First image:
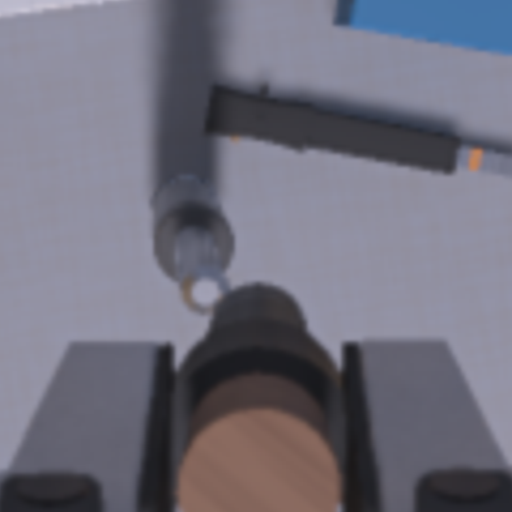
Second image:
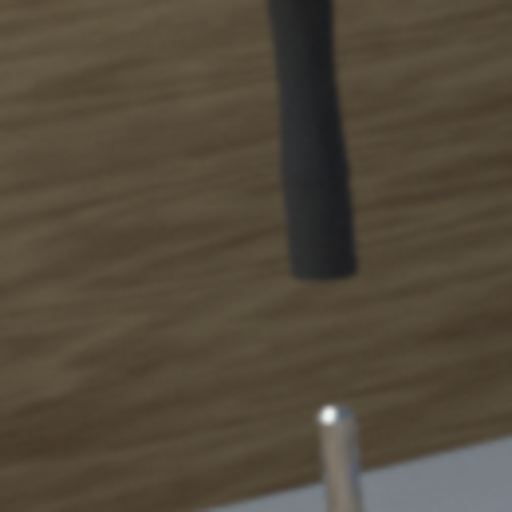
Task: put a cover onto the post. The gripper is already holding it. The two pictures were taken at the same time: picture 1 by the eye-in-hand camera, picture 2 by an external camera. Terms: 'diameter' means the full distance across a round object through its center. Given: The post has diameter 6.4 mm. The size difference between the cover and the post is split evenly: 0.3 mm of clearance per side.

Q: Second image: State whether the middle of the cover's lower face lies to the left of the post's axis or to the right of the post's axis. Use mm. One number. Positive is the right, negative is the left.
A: 0
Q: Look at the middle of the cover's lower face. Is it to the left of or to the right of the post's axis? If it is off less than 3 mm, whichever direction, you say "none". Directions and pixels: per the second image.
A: none
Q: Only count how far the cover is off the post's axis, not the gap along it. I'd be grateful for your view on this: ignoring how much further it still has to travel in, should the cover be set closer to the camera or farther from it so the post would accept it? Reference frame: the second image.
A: farther
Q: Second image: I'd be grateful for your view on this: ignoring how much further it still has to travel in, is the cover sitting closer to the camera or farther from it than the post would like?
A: closer
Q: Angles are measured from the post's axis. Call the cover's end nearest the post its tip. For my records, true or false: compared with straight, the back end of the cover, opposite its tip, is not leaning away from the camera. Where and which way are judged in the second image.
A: False
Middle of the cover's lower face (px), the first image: (258, 331)
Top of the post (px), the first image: (205, 292)
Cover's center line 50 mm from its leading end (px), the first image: (258, 405)
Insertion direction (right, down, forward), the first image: [-0.08, -0.04, 1.00]
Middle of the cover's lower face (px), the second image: (324, 275)
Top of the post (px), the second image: (335, 406)
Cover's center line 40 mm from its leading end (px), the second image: (303, 38)
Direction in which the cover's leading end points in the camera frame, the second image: [0.02, 0.93, 0.37]
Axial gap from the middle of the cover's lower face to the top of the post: 25 mm
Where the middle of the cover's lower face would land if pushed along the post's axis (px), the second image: (338, 415)
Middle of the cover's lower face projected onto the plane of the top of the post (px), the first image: (246, 300)
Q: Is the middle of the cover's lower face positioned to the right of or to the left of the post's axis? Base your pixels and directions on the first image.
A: Right
